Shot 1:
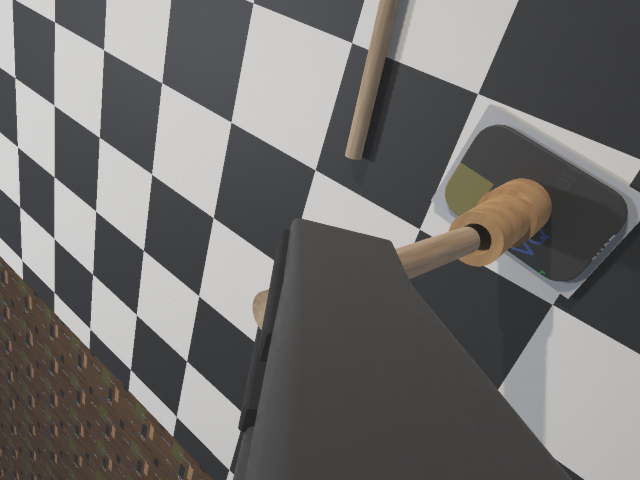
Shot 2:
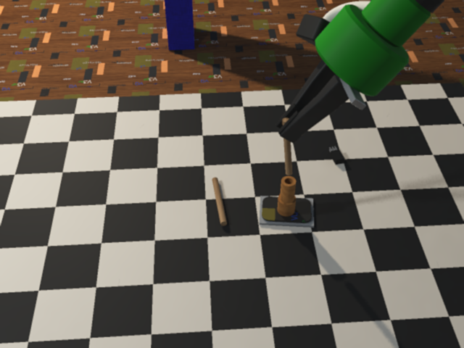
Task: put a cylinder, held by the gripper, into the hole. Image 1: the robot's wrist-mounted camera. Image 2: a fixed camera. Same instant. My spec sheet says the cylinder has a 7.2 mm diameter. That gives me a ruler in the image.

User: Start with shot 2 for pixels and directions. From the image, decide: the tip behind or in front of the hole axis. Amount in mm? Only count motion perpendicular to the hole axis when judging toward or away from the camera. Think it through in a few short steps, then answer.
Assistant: Shot 2: tip at (289, 173), hole at (288, 181)
Shot 1: tip at (467, 240), hole at (474, 239)
Let g be the gap along the axis, d the offset away from shot 2's camera, and s the offset to the right in shot 2
s ≈ -0.4 mm
In shot 2 it looks 8.5 mm out along the axis: 0.71 g + 0.7 d = 8.5
In shot 1 it looks 1.7 mm out along the axis: 0.42 g - 0.88 d - 0.22 s = 1.7
Solving: g = 9.4 mm, d = 2.6 mm
Answer: 2.6 mm behind
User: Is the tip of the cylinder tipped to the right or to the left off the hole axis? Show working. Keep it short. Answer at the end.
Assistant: Tip at (289, 173)
50 mm back along its center line: (286, 136)
If it were straight, that would be at (292, 137)
The difference has a component of 5.4 px to the left
At about 0.99 px/mm, that's 5.4 / 0.99 = 5.5 mm
Its back end leans asin(5.5 / 50) = 6° that way, so its tip points to the right
Answer: right
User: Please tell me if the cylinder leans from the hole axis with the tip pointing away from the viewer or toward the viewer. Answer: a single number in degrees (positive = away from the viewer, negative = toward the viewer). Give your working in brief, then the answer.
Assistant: If it were straight, the cylinder would be seen about 46° from end-on
It's seen about 48° from end-on
Its back end leans 48 - 46 = 2° away from the viewer, so its tip points toward the viewer
Answer: -2
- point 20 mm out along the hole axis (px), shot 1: (446, 259)
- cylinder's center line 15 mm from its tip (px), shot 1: (440, 250)
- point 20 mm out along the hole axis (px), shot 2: (289, 167)
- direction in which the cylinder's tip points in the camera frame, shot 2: [0.11, 0.74, 0.66]
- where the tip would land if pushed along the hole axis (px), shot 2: (288, 179)
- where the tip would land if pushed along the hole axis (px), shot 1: (479, 231)
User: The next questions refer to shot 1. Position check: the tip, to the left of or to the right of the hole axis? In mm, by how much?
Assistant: 1.0 mm right
